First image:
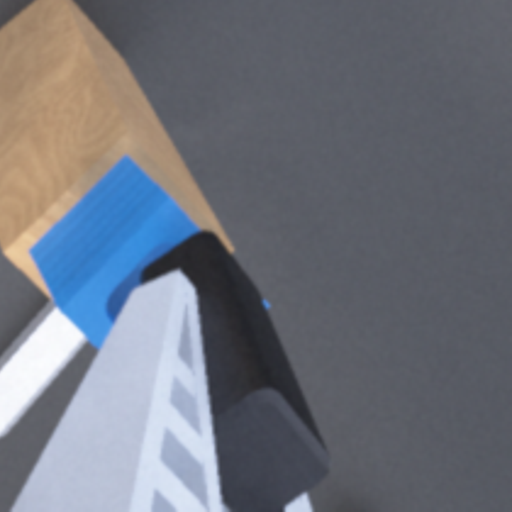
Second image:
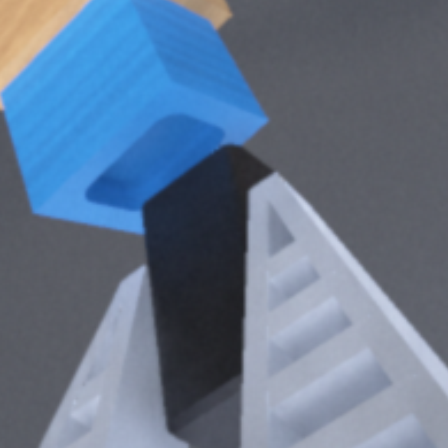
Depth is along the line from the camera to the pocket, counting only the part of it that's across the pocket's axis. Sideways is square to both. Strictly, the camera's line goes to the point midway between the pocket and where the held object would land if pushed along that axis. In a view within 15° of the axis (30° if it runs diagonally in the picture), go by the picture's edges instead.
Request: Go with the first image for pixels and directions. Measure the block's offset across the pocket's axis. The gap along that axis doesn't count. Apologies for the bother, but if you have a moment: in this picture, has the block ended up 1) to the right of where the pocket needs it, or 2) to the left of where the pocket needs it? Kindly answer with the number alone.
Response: 1

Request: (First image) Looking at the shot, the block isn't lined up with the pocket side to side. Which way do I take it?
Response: Left

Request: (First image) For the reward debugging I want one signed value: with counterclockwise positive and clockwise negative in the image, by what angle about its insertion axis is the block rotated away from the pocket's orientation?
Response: -4°

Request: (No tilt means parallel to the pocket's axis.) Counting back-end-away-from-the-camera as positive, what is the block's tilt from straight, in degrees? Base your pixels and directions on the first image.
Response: 5 degrees

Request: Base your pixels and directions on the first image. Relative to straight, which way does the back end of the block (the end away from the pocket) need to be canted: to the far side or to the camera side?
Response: Camera side

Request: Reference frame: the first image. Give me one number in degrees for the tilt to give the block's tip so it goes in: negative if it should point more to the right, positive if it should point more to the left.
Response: +15°

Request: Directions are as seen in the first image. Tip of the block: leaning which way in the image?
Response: Right

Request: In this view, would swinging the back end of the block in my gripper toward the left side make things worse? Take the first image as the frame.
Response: Yes

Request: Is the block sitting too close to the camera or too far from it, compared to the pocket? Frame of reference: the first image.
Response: Too close

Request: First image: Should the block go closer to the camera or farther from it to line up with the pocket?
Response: Farther

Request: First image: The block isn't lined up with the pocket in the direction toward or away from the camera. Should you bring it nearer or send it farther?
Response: Farther
